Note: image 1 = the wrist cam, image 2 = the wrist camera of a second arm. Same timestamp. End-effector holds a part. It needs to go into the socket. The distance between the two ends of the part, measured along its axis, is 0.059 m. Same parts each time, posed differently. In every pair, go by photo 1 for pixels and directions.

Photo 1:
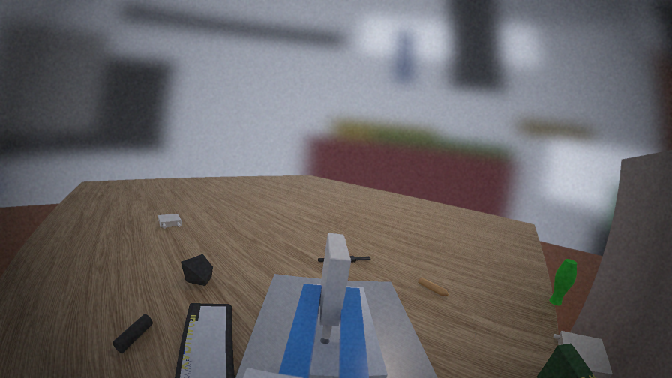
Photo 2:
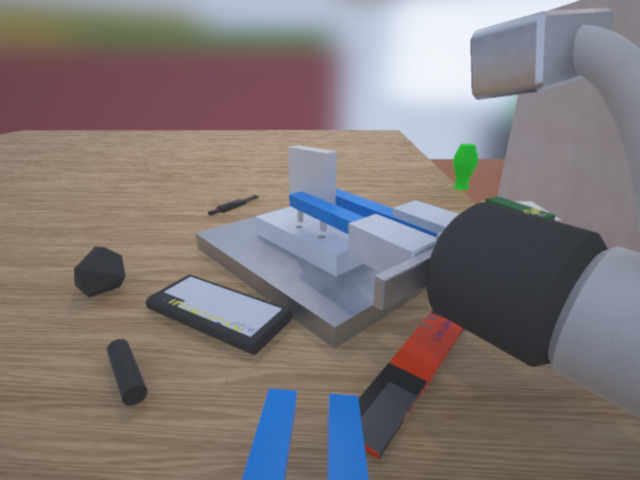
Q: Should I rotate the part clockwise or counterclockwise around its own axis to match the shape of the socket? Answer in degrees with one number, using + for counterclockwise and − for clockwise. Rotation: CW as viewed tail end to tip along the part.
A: -1
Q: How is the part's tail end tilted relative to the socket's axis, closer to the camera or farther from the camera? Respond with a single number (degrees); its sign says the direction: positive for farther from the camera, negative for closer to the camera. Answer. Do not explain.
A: 1
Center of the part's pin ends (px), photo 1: [325, 323]
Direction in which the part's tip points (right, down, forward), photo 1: [-0.14, 0.98, 0.13]

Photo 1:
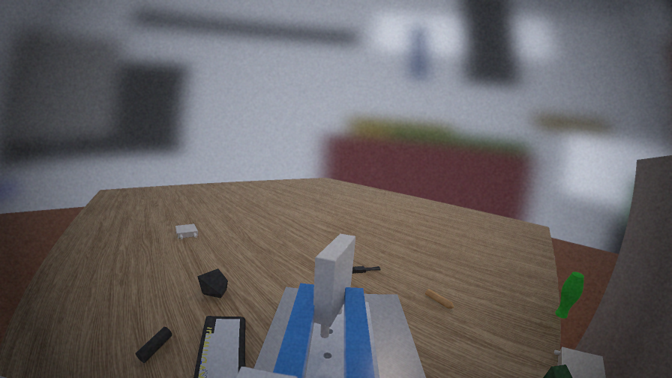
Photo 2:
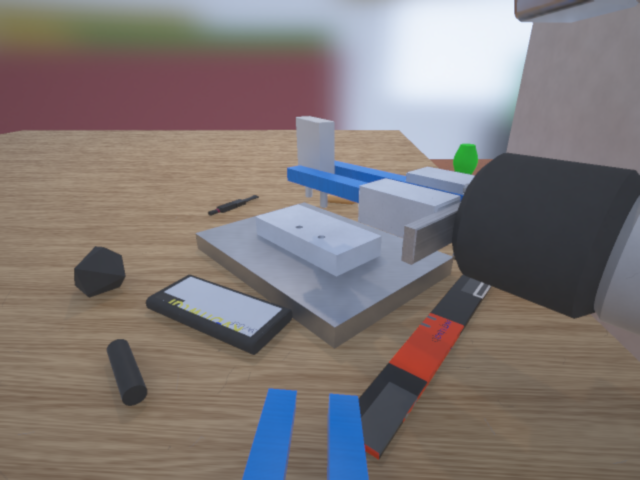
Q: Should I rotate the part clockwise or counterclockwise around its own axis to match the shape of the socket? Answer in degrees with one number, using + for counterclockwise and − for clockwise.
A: 17
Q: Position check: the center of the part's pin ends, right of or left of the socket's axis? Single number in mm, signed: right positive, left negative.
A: 1.2
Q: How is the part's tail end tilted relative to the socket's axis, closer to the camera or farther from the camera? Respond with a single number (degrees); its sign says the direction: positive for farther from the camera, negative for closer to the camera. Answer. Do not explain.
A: 1
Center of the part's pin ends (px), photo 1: [331, 323]
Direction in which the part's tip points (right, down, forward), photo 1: [-0.07, 0.99, 0.16]
